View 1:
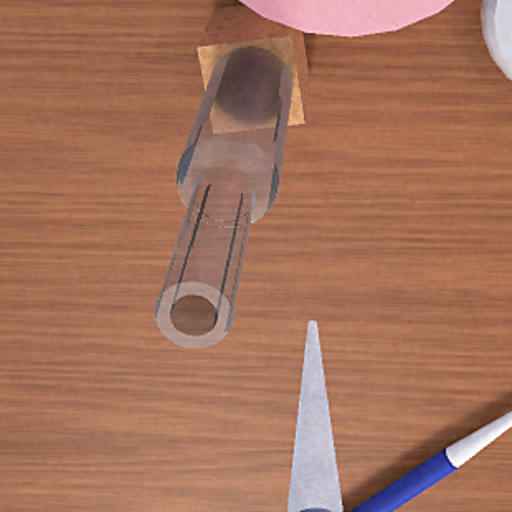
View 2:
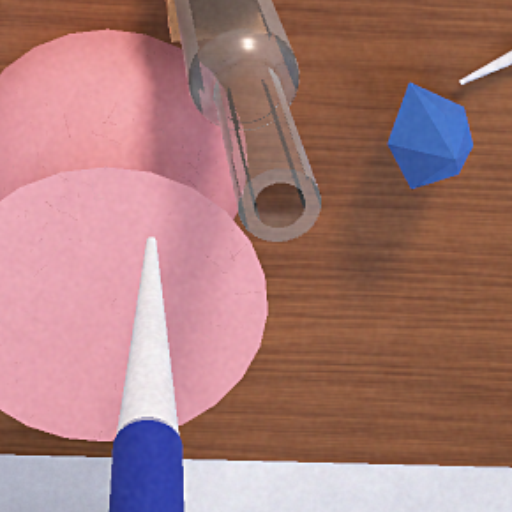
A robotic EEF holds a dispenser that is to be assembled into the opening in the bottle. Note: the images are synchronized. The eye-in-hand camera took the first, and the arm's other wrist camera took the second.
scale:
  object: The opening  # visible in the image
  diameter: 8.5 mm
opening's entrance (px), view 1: (193, 315)
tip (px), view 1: (312, 324)
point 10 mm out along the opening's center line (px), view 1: (185, 349)
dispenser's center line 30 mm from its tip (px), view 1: (314, 443)
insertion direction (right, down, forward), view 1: [0.01, -0.34, 0.94]
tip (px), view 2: (151, 241)
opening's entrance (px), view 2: (279, 205)
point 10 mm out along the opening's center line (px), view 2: (288, 236)
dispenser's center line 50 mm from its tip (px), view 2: (147, 462)
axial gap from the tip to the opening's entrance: 7.1 mm
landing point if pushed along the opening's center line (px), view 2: (149, 218)
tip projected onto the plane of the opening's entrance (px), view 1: (313, 301)
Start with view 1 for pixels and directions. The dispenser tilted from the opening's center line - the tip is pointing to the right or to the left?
left
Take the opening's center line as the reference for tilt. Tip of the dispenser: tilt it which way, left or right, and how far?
2° to the right
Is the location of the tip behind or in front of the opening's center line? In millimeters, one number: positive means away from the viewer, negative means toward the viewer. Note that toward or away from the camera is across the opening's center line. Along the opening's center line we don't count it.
-6.5
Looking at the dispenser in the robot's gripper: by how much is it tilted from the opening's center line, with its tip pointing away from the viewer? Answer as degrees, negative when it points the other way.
1
